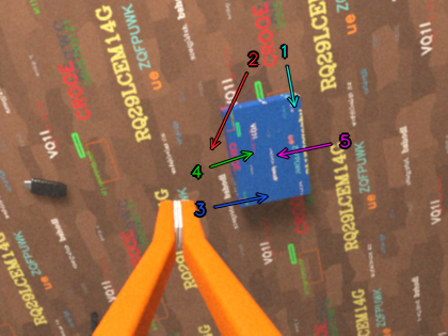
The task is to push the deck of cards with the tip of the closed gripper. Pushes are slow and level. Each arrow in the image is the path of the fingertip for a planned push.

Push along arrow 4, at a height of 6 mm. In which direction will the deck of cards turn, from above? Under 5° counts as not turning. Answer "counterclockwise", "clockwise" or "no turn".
no turn
